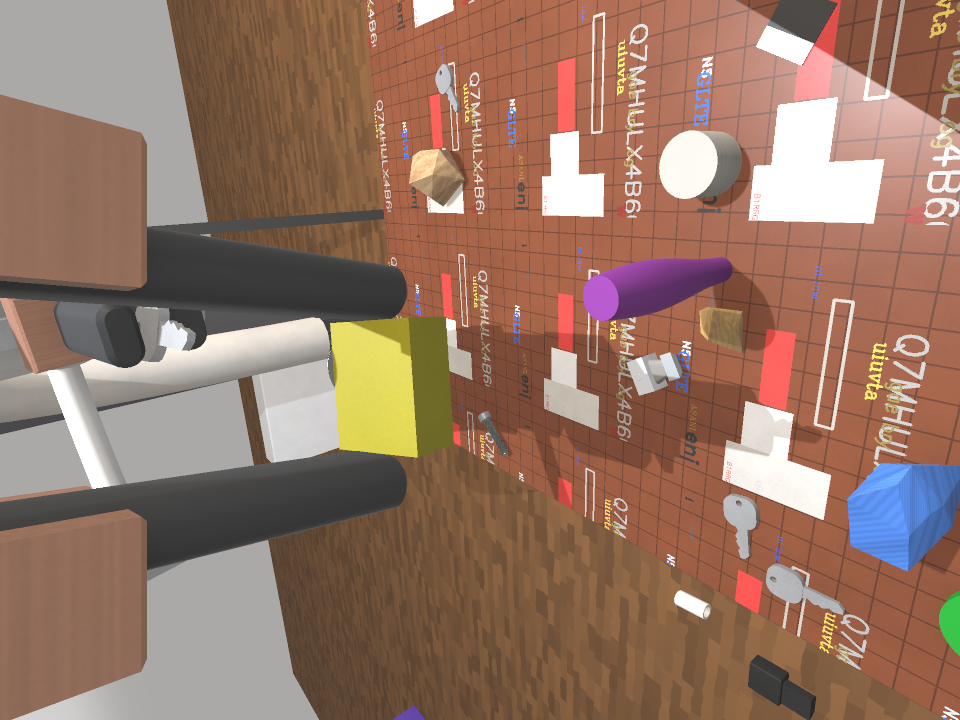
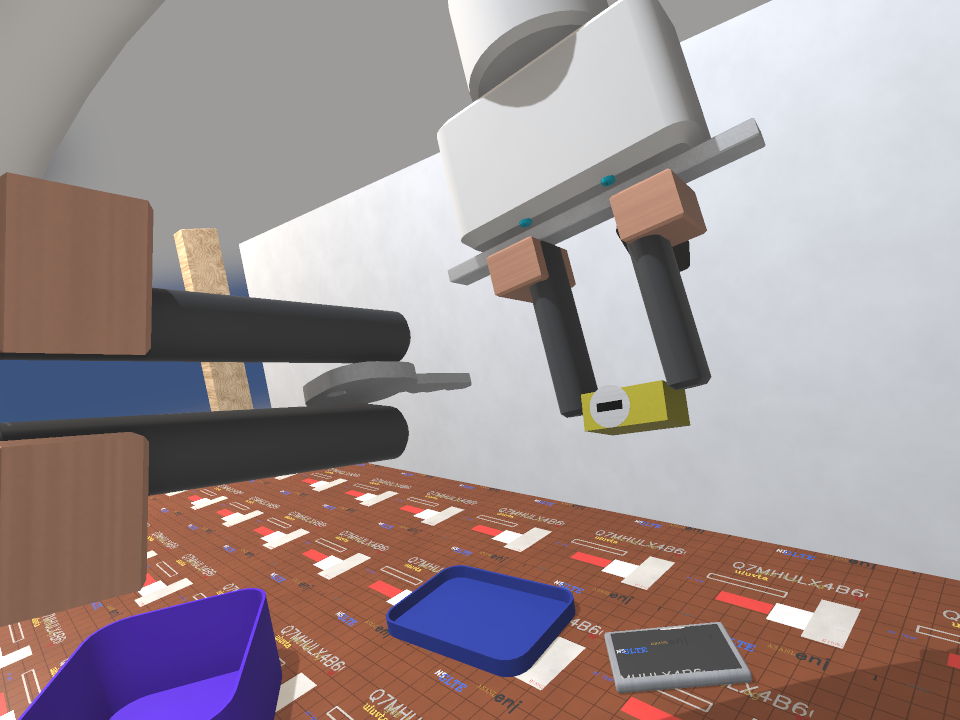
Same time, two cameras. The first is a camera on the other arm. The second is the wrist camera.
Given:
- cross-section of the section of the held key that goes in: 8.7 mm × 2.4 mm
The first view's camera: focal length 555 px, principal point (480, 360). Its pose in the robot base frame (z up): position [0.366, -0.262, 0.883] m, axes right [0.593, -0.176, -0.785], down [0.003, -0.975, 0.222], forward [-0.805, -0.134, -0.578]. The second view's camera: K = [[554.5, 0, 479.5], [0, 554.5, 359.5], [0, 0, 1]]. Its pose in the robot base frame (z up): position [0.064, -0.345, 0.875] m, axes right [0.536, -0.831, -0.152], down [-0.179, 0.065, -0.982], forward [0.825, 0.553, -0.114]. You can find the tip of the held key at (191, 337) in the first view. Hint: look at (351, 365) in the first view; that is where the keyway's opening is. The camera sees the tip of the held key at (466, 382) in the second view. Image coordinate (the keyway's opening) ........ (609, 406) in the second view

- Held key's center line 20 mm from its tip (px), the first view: (165, 332)
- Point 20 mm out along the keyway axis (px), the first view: (296, 365)
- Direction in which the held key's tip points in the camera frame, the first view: [0.76, 0.11, -0.64]
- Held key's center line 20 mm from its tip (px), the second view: (406, 384)
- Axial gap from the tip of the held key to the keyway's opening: 66.6 mm
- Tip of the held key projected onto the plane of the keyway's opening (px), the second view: (585, 408)
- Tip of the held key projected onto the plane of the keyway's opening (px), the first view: (347, 327)
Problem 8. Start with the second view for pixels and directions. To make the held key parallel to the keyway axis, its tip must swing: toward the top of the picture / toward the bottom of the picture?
Down
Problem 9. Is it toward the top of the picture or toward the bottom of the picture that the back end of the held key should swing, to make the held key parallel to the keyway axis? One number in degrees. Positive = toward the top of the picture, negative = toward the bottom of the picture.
10
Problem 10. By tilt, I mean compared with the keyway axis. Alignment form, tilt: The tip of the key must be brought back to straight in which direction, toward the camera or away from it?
The tip must be brought back 3° away from the camera.
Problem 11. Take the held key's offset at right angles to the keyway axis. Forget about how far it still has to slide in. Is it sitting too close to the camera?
No
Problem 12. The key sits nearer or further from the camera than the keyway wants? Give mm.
Further, 8.7 mm.
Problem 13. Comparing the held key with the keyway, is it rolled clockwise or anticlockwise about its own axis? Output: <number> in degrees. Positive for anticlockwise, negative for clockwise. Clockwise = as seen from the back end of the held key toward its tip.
7
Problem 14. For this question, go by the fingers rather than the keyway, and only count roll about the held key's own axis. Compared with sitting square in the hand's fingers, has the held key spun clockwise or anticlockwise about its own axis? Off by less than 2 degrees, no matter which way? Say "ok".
Anticlockwise
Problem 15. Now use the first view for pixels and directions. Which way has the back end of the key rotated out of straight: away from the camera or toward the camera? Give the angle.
Away from the camera, 8°
